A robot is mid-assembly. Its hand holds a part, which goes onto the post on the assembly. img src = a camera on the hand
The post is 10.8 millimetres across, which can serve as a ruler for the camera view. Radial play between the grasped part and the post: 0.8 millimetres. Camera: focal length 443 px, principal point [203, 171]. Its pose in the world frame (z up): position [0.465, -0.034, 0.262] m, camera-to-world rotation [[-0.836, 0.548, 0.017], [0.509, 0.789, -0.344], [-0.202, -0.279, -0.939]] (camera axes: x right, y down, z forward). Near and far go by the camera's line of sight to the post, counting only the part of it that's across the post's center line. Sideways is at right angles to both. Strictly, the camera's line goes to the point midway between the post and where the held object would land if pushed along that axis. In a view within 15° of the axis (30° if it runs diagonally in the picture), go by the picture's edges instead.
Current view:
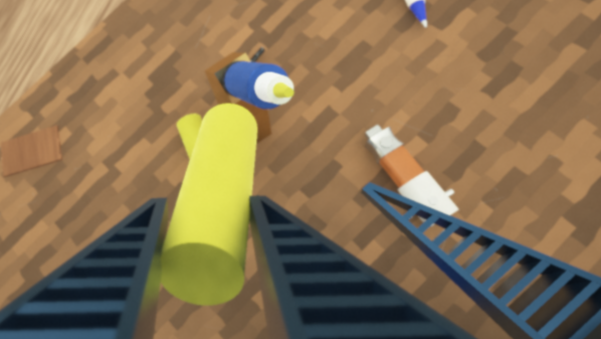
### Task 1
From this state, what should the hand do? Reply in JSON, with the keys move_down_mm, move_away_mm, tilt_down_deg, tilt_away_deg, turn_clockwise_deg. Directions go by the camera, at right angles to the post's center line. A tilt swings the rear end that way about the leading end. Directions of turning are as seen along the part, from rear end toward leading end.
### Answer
{"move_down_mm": -17.6, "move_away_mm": 17.1, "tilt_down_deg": -23, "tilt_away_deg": 8, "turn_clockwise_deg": 0}
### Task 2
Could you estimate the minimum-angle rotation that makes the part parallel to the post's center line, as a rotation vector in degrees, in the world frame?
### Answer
[7, -19, 15]
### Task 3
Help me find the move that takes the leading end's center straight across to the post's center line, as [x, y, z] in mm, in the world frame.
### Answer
[-24.0, 3.7, -2.9]
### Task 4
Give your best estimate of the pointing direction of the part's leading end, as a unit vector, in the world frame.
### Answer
[-0.40, -0.64, -0.65]
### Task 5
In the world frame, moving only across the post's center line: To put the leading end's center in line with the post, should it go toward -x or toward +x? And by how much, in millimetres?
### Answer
24.0 mm -x
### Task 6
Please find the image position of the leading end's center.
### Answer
[229, 128]
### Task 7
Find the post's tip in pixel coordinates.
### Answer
[289, 92]
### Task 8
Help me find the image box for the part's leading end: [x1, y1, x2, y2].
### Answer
[201, 103, 257, 152]
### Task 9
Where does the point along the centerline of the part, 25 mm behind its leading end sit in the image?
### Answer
[219, 176]
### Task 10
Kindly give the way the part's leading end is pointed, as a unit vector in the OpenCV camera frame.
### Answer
[0.14, -0.55, 0.83]
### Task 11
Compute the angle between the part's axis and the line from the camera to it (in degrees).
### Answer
28
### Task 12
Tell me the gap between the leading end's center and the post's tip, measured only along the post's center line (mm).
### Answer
15.0
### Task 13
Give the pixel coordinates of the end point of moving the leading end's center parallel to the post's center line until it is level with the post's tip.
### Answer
[219, 121]
